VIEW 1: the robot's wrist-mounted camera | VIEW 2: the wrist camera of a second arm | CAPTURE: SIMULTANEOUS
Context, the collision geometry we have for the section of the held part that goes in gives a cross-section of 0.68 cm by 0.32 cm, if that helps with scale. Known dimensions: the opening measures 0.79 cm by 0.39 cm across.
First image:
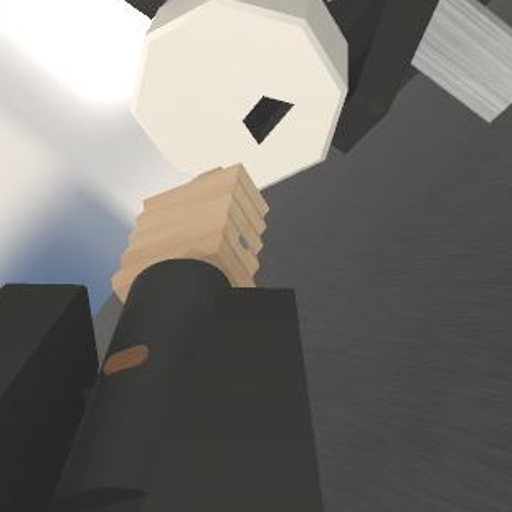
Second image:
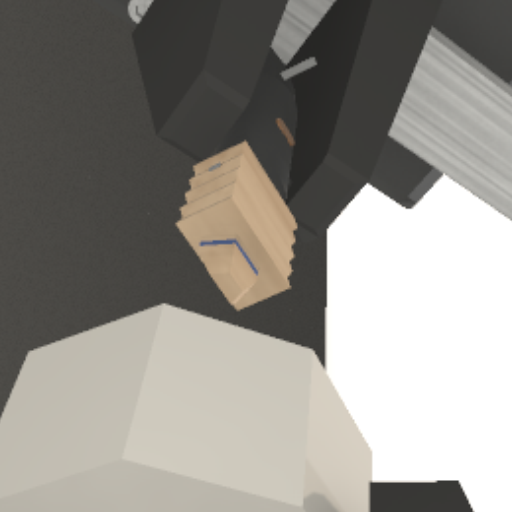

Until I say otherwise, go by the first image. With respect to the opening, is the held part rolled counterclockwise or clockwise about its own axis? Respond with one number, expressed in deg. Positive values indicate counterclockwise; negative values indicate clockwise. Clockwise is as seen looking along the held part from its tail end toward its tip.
-26.5

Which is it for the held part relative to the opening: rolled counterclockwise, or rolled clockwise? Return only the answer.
Clockwise

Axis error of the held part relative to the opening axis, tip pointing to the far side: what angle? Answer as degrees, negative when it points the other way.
-1.8

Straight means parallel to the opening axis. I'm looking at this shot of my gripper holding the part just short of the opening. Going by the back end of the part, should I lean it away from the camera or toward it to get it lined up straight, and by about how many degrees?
Toward the camera, 1.8°

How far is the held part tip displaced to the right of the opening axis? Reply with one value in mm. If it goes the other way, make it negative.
-4.3

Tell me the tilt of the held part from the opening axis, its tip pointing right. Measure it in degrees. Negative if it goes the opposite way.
1.0

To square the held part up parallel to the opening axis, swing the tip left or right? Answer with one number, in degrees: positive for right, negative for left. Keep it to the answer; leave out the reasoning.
-1.0

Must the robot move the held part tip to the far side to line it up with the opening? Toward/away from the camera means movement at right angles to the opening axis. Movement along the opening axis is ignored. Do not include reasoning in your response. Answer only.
Yes

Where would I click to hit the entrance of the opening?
(264, 116)

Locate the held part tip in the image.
(214, 176)

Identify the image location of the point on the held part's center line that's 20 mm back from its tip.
(178, 301)

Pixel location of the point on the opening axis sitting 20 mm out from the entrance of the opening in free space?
(249, 201)

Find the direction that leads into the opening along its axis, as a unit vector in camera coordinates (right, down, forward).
[0.00, -0.48, 0.88]

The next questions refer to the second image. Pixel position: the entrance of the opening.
(137, 440)

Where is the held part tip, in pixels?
(228, 285)

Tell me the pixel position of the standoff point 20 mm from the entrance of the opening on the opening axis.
(175, 291)

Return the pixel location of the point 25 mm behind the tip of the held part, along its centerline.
(252, 166)

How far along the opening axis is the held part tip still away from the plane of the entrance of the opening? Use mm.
20.3 mm

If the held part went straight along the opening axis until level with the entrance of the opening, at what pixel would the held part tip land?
(200, 435)

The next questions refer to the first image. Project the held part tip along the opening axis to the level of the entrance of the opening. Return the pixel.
(235, 93)
